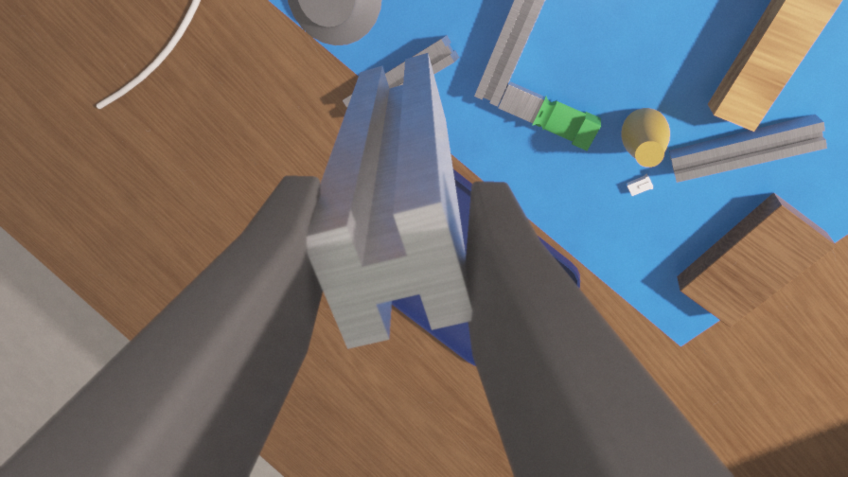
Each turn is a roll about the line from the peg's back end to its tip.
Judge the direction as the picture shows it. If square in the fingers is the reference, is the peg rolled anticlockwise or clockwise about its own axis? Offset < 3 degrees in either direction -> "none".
anticlockwise
